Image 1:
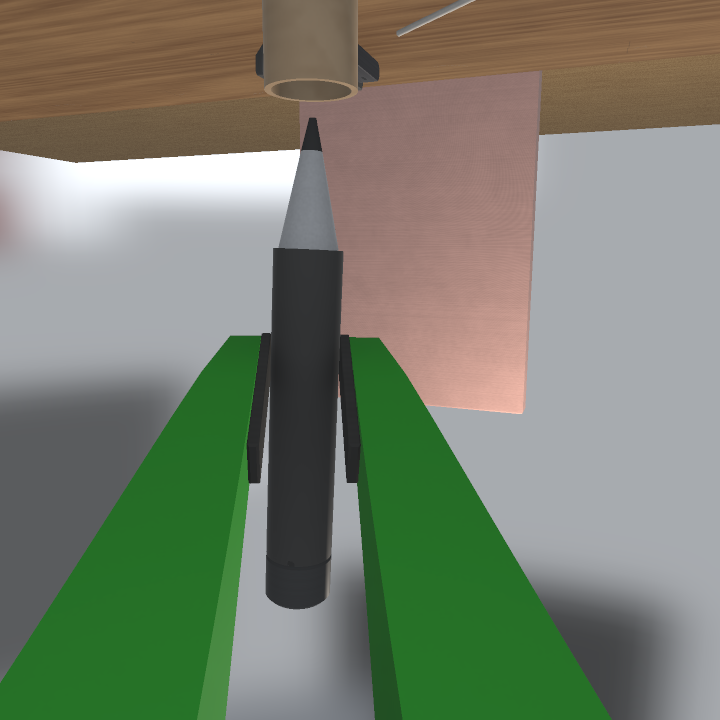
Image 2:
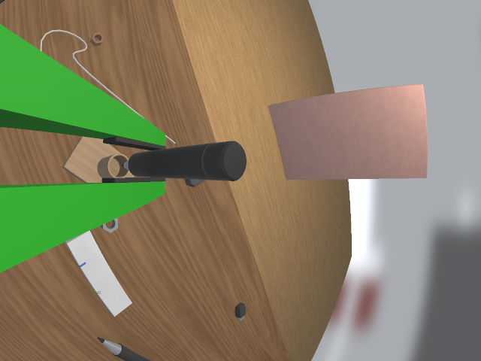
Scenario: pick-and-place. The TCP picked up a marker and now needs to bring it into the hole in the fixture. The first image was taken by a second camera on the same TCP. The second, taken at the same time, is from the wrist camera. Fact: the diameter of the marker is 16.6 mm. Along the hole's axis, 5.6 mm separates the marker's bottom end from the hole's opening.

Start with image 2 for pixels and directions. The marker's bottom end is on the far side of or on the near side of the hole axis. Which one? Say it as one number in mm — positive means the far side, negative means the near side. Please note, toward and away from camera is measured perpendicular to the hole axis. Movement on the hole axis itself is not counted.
+0.9
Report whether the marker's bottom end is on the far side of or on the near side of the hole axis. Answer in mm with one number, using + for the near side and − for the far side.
-0.9
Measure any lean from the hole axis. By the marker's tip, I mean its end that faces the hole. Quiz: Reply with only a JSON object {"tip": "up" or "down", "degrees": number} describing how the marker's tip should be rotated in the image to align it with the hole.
{"tip": "down", "degrees": 2}
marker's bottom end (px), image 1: [312, 118]
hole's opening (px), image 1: [311, 91]
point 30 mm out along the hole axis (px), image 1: [312, 227]
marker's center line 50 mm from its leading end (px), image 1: [305, 335]
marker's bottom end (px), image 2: [122, 165]
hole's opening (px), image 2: [119, 166]
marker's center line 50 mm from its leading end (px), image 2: [152, 164]
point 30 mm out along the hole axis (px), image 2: [134, 163]
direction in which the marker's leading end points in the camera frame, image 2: [-0.79, -0.03, 0.62]
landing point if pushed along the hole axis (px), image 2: [120, 165]
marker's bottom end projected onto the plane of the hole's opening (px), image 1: [312, 92]
